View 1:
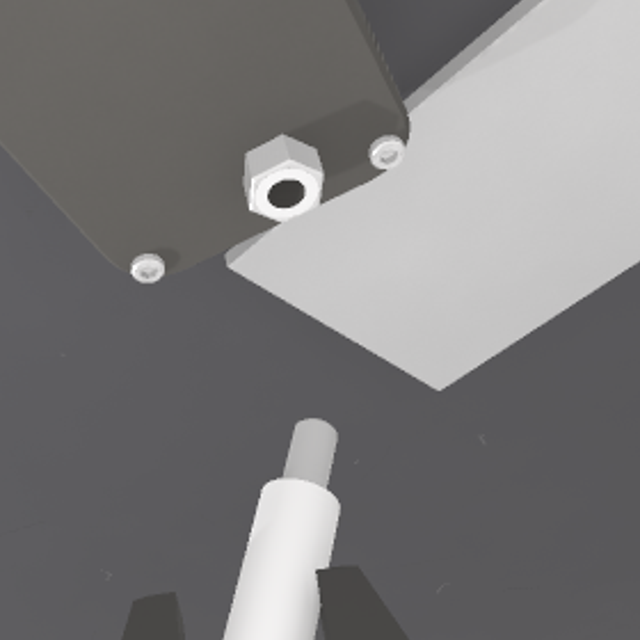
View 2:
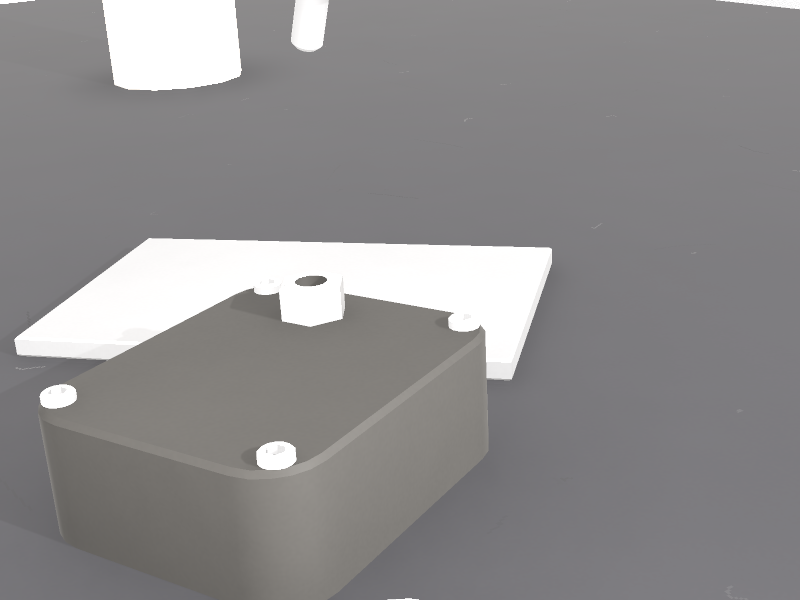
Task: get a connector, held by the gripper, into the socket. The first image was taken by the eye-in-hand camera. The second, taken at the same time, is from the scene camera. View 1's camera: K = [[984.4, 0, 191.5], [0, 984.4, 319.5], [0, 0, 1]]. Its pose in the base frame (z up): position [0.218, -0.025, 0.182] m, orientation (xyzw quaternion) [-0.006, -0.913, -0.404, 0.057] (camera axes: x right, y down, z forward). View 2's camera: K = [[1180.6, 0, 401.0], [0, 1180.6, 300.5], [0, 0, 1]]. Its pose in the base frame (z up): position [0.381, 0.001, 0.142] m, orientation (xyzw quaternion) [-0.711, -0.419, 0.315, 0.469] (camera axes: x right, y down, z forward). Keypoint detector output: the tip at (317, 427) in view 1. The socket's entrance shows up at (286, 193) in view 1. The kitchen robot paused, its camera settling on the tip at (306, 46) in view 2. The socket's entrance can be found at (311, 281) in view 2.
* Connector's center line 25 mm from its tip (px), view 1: (275, 607)
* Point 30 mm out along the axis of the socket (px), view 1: (324, 337)
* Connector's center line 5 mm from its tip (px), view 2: (309, 19)
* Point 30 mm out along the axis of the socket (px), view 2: (297, 123)
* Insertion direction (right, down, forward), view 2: [0.05, 0.93, 0.36]
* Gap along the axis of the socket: 43.7 mm
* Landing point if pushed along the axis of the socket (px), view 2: (326, 284)
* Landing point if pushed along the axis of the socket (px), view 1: (263, 202)

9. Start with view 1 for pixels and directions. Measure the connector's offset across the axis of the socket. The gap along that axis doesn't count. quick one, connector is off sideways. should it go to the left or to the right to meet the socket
to the right

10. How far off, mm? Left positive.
3.8 mm

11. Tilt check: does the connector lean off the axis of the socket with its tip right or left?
Right

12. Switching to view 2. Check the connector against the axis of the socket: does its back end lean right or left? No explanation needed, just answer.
Right

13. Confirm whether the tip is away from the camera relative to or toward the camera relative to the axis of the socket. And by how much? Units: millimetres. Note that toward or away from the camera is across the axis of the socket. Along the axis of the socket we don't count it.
Toward, 2.7 mm

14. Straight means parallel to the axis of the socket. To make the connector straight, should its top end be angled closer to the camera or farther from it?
It should be angled farther from the camera.
